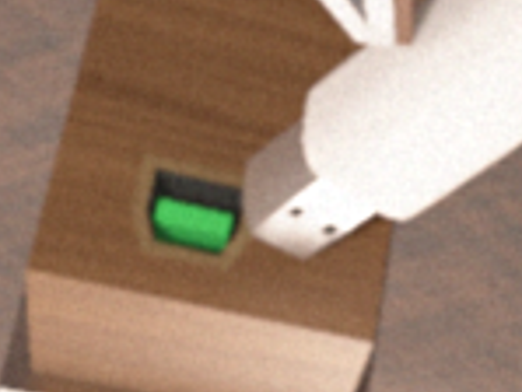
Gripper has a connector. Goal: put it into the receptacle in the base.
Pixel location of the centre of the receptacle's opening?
[194, 213]
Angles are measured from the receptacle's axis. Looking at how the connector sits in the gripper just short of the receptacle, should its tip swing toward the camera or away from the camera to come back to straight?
Its tip should swing 7° away from the camera.
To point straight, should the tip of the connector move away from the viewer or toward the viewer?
away
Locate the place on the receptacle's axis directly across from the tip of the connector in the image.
[197, 195]
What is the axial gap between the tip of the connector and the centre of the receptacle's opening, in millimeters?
3.3 mm
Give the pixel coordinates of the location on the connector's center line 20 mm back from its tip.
[419, 111]
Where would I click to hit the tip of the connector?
[279, 214]
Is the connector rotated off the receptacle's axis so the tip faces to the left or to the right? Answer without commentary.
Left
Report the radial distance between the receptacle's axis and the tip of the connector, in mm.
7.3 mm
